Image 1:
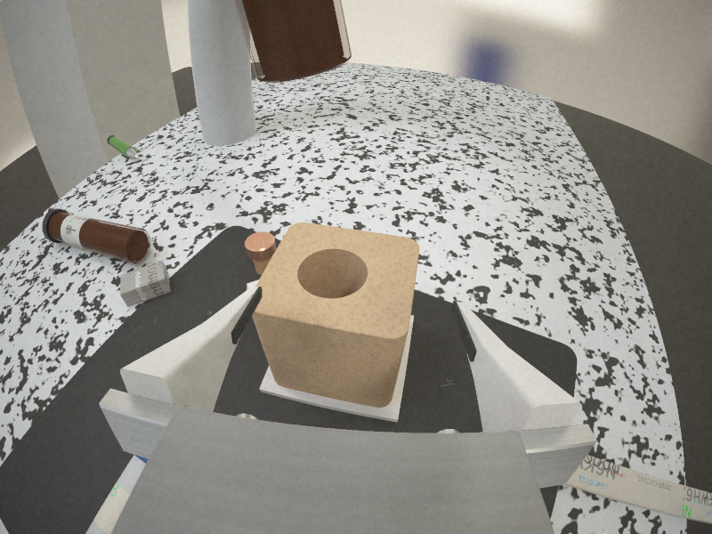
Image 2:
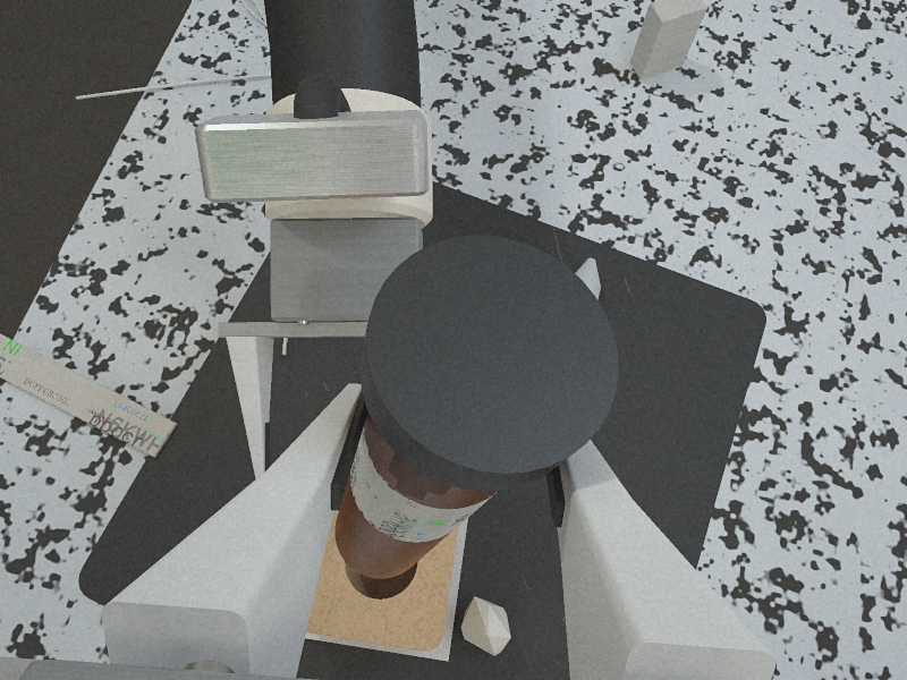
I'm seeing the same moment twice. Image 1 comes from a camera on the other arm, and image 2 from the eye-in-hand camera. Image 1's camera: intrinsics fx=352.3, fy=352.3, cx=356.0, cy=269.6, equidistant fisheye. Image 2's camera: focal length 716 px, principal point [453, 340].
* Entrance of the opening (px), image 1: [332, 271]
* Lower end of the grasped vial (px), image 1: [304, 67]
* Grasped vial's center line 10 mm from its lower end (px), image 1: [296, 36]
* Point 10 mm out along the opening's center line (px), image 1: [331, 254]
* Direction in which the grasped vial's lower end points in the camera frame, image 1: [0.16, 0.68, 0.72]
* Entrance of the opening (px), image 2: [381, 560]
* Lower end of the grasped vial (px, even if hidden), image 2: [381, 530]
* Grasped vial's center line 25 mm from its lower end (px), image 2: [391, 514]
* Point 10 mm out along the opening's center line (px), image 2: [379, 558]
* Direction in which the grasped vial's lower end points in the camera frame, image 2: [-0.20, 0.41, 0.89]
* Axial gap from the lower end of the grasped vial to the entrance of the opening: 0.0839 m
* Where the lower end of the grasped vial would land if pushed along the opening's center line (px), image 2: [396, 555]
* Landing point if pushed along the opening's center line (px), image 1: [317, 274]
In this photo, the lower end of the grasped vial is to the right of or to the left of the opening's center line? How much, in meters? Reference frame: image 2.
0.0061 m right
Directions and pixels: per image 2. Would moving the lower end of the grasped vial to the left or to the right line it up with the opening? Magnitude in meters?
0.0061 m left
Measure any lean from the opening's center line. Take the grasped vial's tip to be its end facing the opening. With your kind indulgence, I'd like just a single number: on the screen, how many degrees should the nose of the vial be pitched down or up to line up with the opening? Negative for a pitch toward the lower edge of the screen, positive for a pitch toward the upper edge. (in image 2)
+3°
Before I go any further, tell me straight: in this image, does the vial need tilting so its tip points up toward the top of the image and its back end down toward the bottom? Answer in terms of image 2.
Yes
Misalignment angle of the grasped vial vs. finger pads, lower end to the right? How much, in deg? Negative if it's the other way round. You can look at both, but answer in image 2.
-10
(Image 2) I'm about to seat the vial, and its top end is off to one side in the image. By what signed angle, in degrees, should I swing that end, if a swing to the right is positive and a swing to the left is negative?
-10°
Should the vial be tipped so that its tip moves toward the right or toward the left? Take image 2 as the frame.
Its tip should move toward the right.
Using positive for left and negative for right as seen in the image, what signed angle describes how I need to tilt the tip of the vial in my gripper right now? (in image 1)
11°
